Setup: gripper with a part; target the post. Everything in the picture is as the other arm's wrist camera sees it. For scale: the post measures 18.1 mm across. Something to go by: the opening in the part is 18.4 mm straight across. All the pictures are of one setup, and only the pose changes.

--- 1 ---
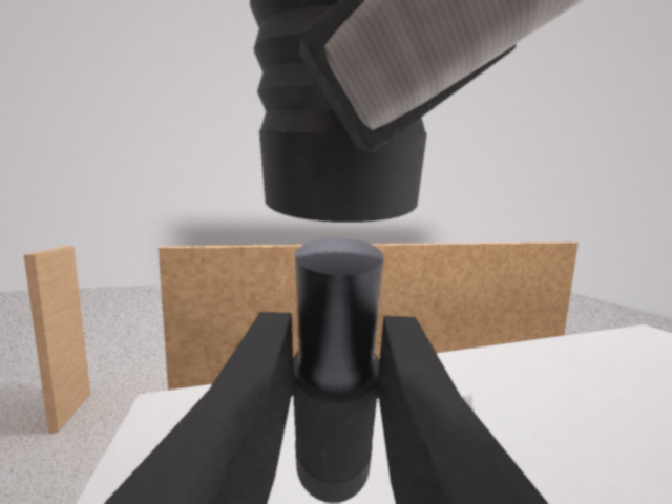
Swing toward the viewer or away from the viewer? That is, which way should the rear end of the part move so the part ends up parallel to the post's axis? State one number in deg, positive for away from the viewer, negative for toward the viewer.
0

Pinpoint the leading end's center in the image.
(341, 200)

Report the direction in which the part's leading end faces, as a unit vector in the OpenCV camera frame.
[-0.02, 0.91, 0.41]

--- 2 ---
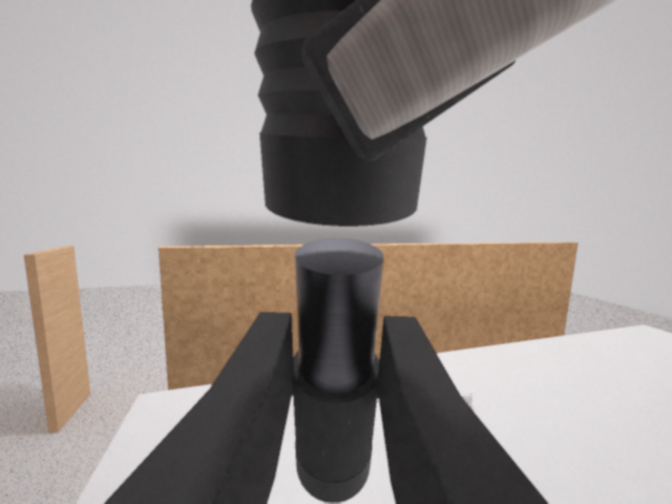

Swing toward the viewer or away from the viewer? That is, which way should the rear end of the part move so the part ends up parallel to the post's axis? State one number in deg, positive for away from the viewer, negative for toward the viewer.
0

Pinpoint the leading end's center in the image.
(340, 203)

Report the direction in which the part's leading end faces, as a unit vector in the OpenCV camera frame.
[-0.02, 0.91, 0.41]

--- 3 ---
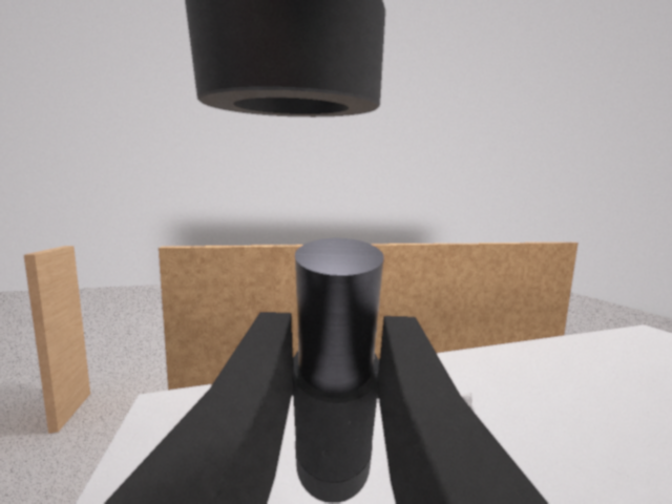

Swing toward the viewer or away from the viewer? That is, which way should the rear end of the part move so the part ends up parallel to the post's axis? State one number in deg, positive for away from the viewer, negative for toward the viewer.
-5

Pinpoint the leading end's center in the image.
(292, 107)

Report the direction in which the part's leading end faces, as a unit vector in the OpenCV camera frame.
[-0.02, 0.94, 0.33]

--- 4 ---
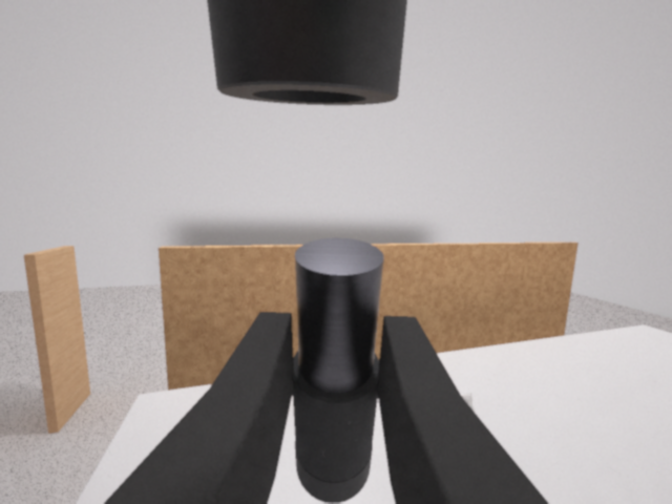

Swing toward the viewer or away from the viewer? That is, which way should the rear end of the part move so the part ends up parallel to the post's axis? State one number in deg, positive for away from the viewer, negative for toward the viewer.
-2

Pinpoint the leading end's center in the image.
(310, 97)

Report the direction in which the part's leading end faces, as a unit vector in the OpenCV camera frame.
[-0.03, 0.92, 0.38]

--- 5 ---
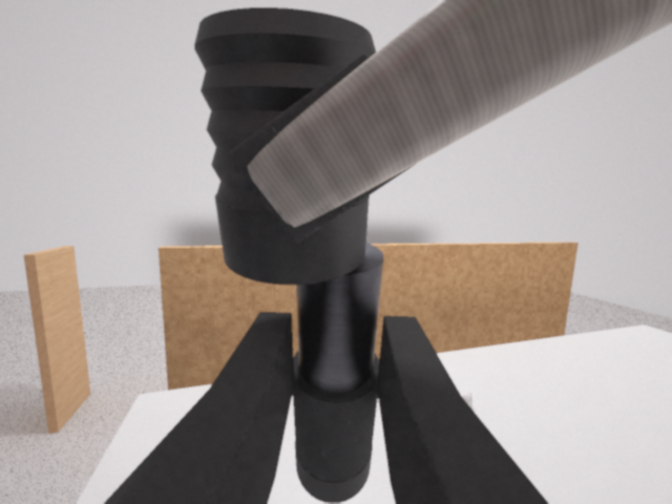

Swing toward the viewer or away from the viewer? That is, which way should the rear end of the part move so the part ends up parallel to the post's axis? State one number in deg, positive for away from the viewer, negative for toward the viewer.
0

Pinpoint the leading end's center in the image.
(296, 251)

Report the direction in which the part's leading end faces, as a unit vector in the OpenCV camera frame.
[-0.02, 0.91, 0.41]

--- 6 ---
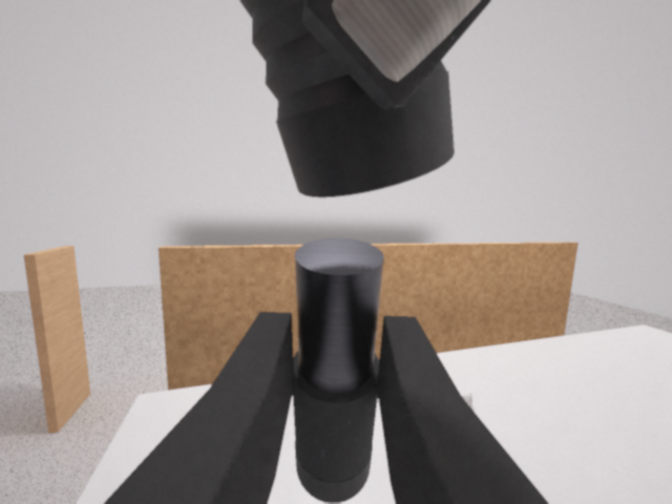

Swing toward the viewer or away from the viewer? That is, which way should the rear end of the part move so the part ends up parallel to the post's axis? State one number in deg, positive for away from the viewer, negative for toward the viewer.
4

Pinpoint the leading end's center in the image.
(372, 169)

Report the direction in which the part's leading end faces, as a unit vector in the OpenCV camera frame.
[0.25, 0.86, 0.44]

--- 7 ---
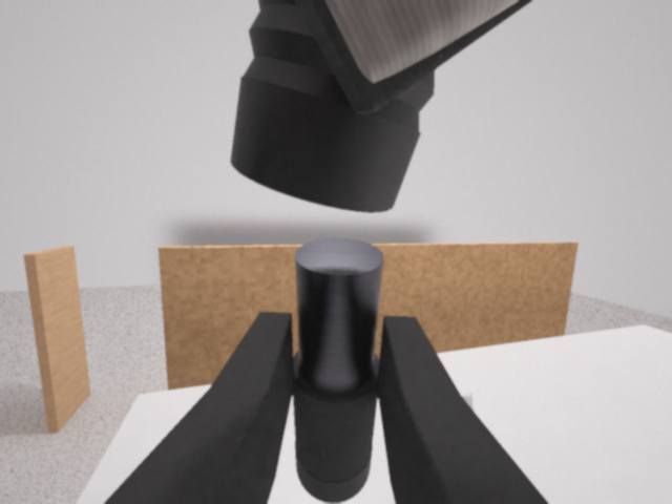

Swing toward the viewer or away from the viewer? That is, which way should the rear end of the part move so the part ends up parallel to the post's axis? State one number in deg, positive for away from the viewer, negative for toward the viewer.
1

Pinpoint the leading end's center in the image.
(315, 181)

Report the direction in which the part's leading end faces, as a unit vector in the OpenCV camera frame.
[-0.27, 0.87, 0.40]

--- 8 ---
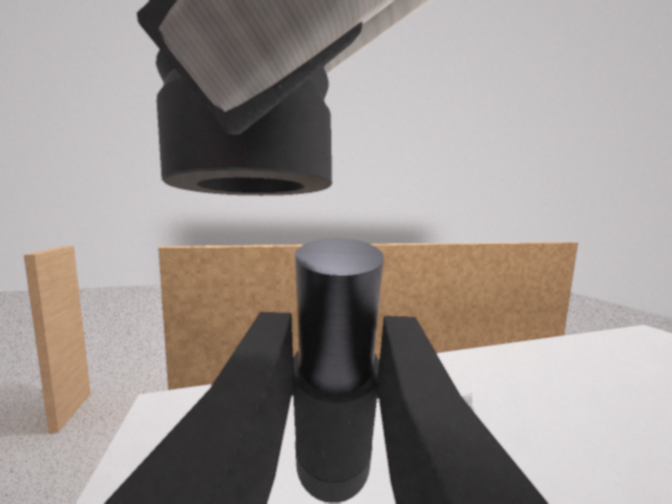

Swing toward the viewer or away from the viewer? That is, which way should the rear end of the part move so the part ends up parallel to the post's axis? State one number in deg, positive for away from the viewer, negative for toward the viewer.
-20

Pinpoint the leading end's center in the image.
(253, 186)

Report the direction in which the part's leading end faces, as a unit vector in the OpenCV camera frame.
[0.02, 1.00, 0.08]
